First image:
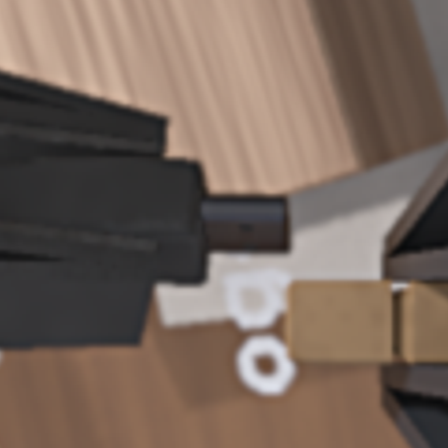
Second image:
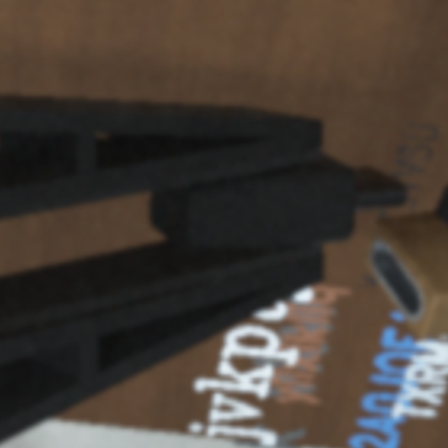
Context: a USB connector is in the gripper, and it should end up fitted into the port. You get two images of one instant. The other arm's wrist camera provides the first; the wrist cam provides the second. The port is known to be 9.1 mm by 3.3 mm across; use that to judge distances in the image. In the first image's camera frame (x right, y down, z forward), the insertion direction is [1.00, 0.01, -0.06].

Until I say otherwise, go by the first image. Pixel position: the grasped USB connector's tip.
(289, 225)
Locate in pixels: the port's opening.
(289, 321)
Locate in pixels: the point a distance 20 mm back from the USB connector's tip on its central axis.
(50, 221)
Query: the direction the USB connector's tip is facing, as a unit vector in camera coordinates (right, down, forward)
[1.00, 0.02, -0.09]
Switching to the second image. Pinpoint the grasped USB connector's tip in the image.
(387, 185)
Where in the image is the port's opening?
(396, 279)
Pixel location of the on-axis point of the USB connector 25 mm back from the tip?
(169, 206)
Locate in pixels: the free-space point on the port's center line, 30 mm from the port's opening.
(133, 325)
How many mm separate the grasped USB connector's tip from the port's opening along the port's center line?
0.3 mm
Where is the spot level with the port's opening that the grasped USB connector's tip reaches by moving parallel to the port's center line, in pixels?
(389, 185)
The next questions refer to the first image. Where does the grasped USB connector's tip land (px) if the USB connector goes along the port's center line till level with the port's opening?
(292, 225)
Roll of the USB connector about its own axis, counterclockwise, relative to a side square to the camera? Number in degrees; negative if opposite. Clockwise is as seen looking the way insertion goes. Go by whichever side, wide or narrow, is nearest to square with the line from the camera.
26.9
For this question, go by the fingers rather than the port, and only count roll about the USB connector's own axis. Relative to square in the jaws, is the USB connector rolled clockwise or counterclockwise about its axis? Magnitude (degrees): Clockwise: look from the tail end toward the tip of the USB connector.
Clockwise, 4.8°
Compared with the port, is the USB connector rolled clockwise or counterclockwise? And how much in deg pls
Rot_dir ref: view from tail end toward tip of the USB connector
Counterclockwise, 23.7°
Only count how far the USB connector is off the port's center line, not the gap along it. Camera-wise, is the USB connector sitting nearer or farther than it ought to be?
farther
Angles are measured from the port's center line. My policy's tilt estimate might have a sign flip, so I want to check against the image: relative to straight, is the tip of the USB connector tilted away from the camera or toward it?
The tip is tilted toward the camera.
